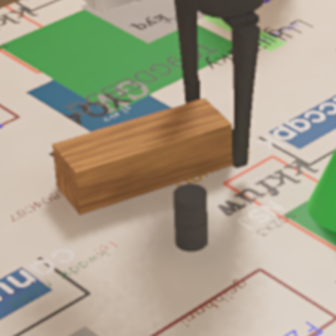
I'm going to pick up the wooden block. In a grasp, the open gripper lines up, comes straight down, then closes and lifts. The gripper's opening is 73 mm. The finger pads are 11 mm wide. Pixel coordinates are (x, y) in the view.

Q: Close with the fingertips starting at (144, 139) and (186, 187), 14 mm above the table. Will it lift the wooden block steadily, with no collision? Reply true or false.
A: true
